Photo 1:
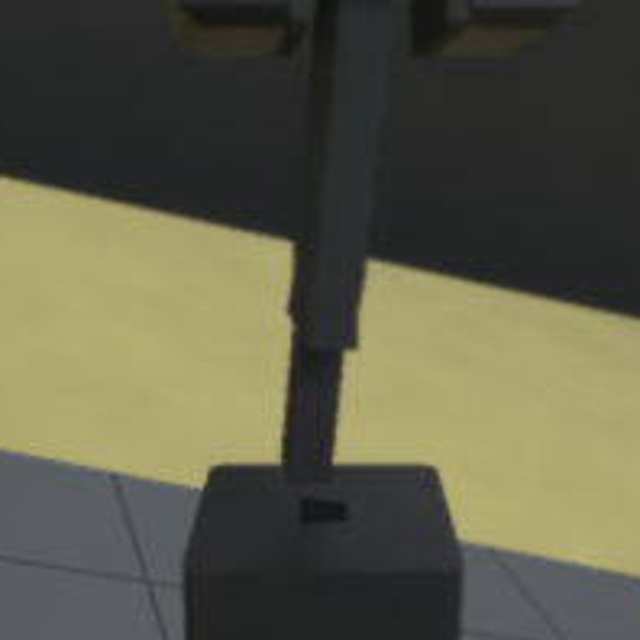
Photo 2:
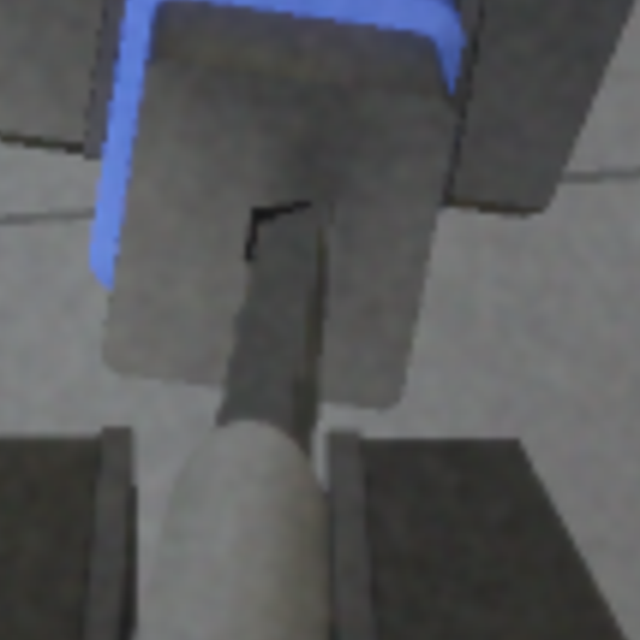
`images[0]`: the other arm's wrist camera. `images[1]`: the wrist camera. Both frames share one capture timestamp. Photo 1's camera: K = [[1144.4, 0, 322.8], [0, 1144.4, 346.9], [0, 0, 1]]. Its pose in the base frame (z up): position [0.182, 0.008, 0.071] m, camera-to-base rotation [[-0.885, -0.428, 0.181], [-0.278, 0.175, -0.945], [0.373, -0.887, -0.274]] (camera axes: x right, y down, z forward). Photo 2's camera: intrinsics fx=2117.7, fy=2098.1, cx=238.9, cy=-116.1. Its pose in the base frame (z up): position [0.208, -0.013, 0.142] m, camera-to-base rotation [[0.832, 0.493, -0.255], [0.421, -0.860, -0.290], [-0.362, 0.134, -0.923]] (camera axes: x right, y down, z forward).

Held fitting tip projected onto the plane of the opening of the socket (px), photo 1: (305, 519)
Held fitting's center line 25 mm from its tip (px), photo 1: (346, 66)

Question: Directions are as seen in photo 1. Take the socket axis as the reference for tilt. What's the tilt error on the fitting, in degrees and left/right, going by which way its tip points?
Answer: 6° left

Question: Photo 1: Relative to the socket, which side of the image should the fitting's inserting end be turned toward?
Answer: Right
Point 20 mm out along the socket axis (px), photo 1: (323, 201)
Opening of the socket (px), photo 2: (276, 239)
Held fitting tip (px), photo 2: (302, 241)

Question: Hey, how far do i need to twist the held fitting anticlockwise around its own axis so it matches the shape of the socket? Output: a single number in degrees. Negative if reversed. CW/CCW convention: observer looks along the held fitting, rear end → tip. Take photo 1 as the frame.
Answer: -8

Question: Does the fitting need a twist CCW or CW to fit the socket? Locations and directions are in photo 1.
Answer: It needs an 8° twist CW.
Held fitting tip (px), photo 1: (305, 474)

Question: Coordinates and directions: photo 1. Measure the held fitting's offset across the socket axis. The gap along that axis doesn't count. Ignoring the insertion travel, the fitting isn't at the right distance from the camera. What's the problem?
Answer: It's too close to the camera.

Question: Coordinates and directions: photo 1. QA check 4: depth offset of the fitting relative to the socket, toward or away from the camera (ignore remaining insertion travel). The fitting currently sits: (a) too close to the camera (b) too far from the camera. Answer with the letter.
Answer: a
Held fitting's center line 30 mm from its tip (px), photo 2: (246, 572)
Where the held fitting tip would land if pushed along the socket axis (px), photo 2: (301, 216)
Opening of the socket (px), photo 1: (323, 511)
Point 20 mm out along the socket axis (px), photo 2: (282, 434)
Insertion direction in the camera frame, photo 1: [0.00, 0.97, 0.23]

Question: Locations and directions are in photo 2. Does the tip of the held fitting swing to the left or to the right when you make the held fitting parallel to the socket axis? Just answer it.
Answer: Left
